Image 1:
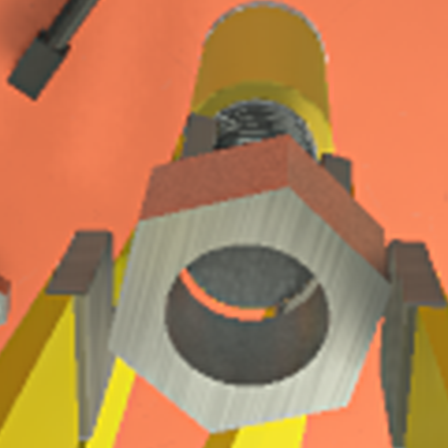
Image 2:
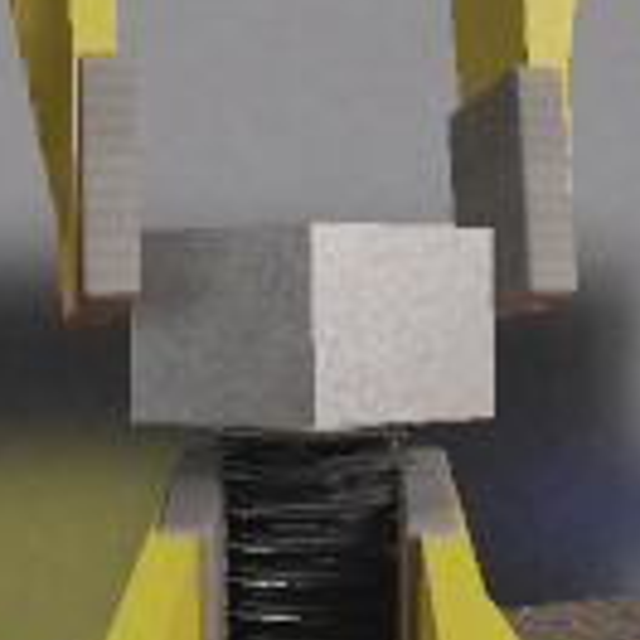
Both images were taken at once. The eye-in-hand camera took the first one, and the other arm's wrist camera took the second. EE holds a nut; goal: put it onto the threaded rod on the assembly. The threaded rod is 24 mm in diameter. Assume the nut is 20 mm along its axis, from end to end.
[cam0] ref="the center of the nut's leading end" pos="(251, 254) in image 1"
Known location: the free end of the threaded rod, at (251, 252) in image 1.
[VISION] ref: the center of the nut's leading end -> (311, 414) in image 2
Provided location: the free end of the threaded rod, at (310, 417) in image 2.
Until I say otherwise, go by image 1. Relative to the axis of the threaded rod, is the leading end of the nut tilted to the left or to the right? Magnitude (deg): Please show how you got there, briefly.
Leading end at (251, 254)
20 mm back along its center line: (247, 316)
If it were straight, that would be at (247, 317)
The difference has a component of 0.1 px to the left
At about 6.7 px/mm, that's 0.1 / 6.7 = 0.0 mm
Its tail end leans asin(0.0 / 20) = 0° that way
Answer: 0°
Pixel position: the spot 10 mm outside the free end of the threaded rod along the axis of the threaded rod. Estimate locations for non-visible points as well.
(249, 281)
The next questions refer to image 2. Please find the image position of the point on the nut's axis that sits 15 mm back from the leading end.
(310, 281)
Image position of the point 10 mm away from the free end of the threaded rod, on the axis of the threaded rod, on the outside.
(309, 329)
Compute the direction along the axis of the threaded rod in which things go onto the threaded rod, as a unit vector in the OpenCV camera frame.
[0.01, 0.99, 0.15]
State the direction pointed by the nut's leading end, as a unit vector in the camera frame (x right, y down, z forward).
[0.01, 0.99, 0.14]
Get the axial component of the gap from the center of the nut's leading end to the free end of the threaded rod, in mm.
0.4
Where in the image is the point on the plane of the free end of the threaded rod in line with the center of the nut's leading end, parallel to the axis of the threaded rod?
(311, 417)
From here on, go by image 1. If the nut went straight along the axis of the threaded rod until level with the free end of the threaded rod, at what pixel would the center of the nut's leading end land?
(251, 253)
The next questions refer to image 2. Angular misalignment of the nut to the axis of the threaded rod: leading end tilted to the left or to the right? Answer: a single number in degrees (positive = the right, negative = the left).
0
